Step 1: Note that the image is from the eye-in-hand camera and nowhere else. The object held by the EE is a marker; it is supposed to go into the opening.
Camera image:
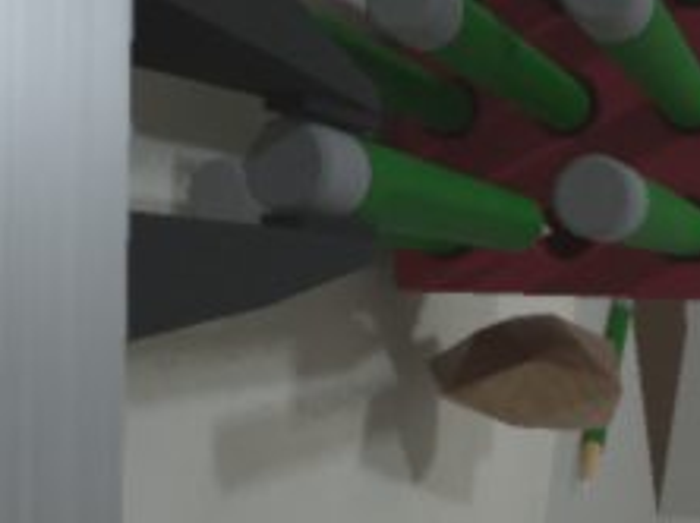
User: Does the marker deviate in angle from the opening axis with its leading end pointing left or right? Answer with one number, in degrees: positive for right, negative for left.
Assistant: -1
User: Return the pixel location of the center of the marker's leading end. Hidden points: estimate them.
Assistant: (547, 231)
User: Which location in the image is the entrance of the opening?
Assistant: (563, 229)
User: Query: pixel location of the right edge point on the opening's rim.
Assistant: (592, 229)
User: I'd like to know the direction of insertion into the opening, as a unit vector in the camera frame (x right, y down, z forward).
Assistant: [0.30, -0.01, 0.95]
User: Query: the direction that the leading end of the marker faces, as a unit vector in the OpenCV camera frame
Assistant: [0.29, 0.00, 0.96]
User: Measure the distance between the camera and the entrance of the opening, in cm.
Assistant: 29.1 cm
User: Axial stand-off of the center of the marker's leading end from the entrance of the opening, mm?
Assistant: Unclear from nearly end-on: about 0 to 12 mm. A side view would settle it.
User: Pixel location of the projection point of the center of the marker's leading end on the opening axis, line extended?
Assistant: (556, 228)
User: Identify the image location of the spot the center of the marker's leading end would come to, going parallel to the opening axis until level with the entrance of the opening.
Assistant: (553, 232)
